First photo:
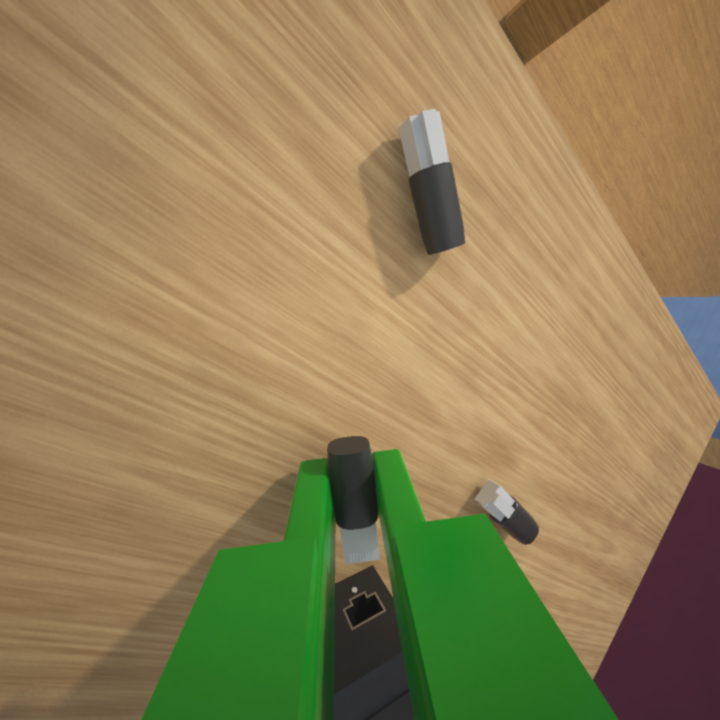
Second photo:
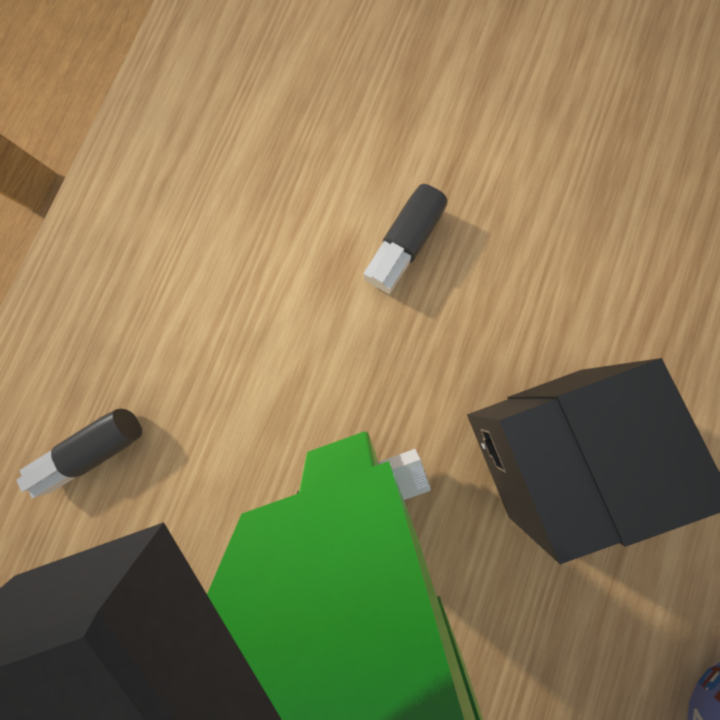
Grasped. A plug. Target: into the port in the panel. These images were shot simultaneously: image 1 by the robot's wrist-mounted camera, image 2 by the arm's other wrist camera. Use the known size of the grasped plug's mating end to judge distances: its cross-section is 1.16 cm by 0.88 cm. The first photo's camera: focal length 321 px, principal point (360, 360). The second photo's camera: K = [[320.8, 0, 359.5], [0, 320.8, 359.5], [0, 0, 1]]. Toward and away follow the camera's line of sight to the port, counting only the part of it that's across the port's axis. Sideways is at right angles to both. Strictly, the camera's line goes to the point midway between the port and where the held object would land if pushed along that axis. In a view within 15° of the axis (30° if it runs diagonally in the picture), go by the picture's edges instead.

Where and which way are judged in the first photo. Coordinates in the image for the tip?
(361, 554)
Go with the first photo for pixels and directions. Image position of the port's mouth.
(364, 610)
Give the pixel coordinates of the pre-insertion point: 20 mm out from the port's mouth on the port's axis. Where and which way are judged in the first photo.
(357, 563)
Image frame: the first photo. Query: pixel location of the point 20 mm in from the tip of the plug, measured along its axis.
(355, 503)
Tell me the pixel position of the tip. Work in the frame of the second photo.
(423, 469)
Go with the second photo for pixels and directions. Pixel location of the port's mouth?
(492, 449)
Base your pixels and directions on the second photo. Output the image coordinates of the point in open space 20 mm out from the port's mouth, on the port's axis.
(433, 471)
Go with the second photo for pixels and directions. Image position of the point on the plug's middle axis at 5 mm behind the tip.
(408, 474)
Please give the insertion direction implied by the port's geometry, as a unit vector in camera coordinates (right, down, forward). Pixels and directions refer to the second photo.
[0.94, -0.35, -0.01]
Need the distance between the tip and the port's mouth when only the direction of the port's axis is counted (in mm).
22.9
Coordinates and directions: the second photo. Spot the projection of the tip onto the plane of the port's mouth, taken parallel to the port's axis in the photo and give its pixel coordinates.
(490, 444)
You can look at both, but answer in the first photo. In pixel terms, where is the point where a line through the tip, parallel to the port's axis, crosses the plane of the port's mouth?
(368, 607)
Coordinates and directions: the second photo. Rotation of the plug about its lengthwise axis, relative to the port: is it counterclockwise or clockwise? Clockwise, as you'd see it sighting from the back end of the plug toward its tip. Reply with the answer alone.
clockwise
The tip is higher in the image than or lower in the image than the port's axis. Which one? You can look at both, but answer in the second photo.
higher
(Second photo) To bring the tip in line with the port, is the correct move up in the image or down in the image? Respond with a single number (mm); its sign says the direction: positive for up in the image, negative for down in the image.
-1.7
